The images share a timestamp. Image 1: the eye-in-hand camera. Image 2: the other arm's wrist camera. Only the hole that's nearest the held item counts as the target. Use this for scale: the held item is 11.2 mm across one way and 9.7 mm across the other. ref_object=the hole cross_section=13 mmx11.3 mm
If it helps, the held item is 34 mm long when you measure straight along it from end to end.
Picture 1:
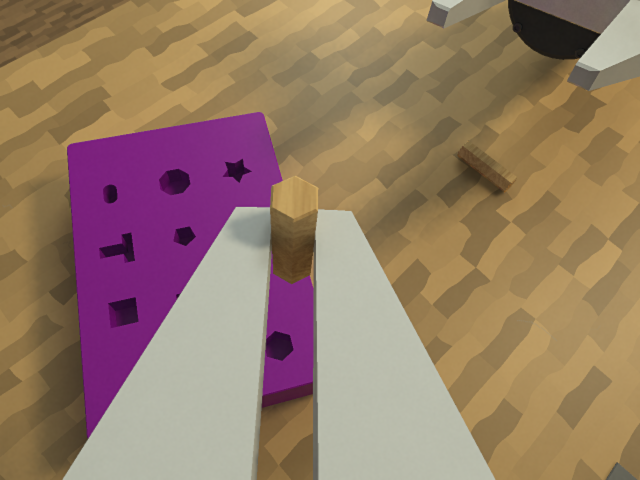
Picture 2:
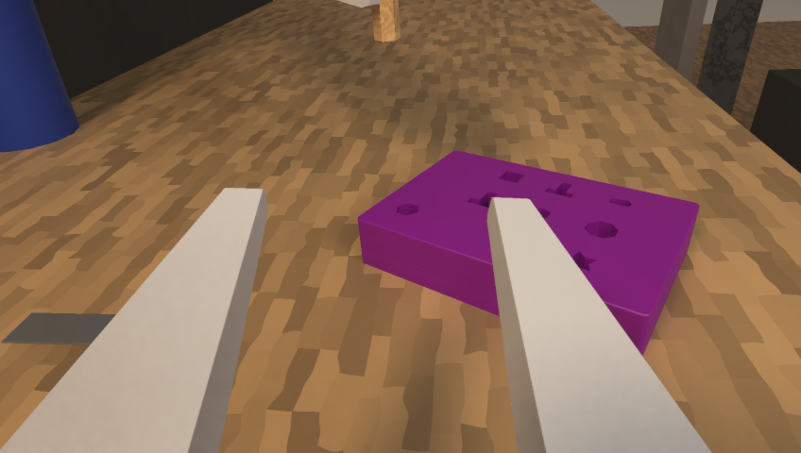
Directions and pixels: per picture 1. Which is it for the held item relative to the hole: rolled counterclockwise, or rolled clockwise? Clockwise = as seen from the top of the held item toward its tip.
Clockwise

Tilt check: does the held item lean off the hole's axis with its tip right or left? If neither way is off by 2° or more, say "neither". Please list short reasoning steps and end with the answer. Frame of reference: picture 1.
Tip at (292, 265)
30 mm back along its center line: (294, 207)
If it were straight, that would be at (294, 207)
The difference has a component of 0.0 px left
At about 4.74 px/mm, that's 0.0 / 4.74 = 0.0 mm
Its top leans asin(0.0 / 30) = 0° that way
Answer: neither

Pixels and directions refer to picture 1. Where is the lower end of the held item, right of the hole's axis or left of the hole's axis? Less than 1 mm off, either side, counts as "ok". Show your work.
Tip at (292, 265), hole at (278, 345)
Gap along the axis ≈ 84.7 mm
Pushed straight in, it lands at (289, 348)
Its miss has a component of 10.9 px right
Scale that way ≈ 2.43 px/mm
Offset = 10.9 / 2.43 = 4.5 mm
Answer: Right

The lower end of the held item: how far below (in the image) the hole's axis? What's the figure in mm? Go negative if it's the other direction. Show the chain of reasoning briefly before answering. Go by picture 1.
Tip at (292, 265), hole at (278, 345)
Gap along the axis ≈ 84.7 mm
Pushed straight in, it lands at (289, 348)
Its miss has a component of 2.4 px down in the image
Scale that way ≈ 2.39 px/mm
Offset = 2.4 / 2.39 = 1.0 mm
Answer: 1.0
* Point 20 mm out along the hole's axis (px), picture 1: (278, 331)
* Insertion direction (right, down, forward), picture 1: [-0.06, 0.45, 0.89]
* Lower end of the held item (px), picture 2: (387, 40)
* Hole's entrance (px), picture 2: (407, 209)
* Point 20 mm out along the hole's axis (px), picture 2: (405, 174)
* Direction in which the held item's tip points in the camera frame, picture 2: [0.06, 0.85, 0.52]
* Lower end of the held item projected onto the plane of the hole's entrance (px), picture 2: (399, 211)

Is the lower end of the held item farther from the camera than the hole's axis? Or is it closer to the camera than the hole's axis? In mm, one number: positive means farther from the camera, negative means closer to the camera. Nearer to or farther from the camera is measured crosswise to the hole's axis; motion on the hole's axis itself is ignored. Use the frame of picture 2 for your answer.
-1.9

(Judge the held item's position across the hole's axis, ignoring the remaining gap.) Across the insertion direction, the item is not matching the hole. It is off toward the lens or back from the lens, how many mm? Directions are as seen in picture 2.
Toward the lens, 1.9 mm.
